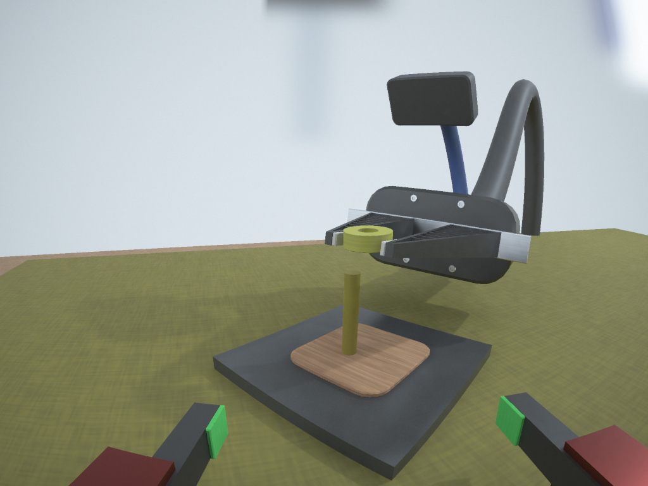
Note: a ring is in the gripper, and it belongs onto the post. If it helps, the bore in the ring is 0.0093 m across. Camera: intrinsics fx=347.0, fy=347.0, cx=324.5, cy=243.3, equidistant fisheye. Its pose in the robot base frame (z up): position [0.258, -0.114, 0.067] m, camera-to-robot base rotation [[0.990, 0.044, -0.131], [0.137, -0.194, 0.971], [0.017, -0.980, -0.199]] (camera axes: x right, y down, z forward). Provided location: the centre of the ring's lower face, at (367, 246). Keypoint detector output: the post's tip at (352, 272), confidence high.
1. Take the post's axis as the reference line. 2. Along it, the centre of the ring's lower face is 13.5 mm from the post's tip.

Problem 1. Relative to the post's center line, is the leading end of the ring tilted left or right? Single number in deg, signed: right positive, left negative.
2

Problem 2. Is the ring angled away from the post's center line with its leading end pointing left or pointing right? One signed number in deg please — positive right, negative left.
2

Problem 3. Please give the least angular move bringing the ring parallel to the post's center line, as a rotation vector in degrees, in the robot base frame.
[-3, 2, 0]

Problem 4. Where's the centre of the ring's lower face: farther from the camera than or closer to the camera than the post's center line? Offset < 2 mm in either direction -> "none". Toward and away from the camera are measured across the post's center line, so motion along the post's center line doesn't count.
closer

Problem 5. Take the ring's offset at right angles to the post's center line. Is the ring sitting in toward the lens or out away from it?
in

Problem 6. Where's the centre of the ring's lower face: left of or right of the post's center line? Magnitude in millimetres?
right, 6 mm

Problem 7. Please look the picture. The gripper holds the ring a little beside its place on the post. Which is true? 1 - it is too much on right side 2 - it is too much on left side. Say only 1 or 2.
1

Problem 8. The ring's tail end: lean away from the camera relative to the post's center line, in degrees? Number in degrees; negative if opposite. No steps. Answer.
-3

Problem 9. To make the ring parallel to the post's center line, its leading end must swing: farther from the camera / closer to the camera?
closer

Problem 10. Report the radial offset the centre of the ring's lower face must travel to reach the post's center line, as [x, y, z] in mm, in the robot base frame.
[-6.6, 5.1, 0.0]

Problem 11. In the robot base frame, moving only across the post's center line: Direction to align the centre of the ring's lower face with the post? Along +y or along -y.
+y
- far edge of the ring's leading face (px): (367, 240)
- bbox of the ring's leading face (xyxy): [343, 240, 392, 253]
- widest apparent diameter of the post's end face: 16 px
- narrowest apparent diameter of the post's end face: 5 px
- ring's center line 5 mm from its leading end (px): (368, 235)
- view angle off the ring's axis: 75°
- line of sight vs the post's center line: 74°
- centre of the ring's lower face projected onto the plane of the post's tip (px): (366, 276)
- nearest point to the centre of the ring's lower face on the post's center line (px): (353, 243)
